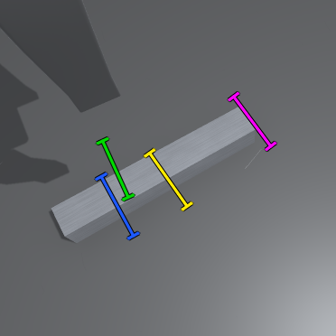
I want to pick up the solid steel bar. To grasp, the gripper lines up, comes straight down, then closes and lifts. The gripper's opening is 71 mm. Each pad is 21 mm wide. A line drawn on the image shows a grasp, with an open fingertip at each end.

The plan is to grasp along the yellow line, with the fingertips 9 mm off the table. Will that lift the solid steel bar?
Yes.
